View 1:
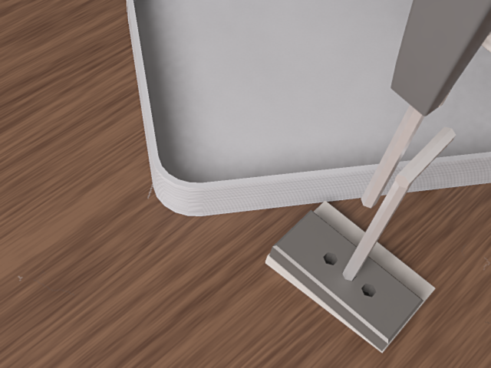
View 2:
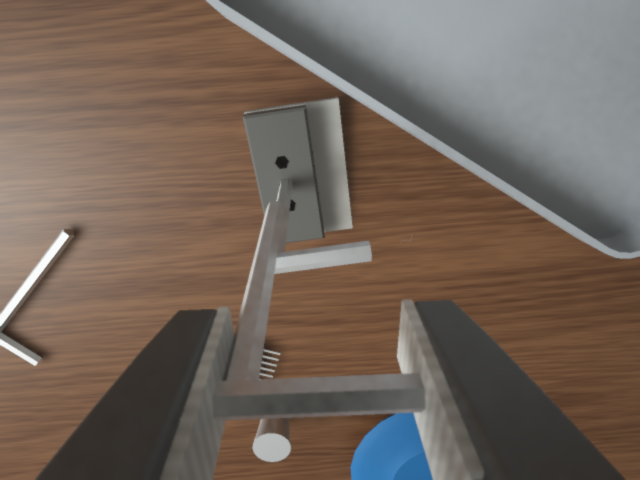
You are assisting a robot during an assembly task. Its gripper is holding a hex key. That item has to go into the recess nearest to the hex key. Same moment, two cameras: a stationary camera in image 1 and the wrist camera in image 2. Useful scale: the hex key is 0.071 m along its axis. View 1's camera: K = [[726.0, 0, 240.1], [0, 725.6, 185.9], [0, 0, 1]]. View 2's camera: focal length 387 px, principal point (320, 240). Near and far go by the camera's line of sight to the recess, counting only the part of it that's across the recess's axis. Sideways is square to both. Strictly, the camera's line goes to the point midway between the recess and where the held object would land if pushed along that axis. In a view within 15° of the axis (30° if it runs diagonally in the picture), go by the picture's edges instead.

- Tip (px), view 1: (368, 202)
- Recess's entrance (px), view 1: (330, 258)
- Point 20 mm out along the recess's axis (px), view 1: (344, 230)
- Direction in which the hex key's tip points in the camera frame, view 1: [-0.15, 0.56, 0.82]
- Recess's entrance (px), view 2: (282, 162)
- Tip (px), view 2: (275, 207)
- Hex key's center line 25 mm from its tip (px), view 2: (267, 247)
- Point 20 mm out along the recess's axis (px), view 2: (278, 178)
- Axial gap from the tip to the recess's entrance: 40.9 mm
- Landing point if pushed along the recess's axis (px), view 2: (283, 168)
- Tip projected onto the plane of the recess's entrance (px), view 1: (335, 262)

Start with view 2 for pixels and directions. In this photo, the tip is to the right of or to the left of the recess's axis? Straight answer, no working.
Right

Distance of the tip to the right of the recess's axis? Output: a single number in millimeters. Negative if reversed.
1.0

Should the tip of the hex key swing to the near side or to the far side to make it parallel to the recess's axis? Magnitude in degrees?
0.1° to the near side

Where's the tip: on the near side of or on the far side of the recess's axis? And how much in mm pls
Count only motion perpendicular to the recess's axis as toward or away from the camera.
2.1 mm to the far side

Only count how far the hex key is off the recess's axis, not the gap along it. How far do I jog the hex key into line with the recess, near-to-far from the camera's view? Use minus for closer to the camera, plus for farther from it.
-2.1 mm
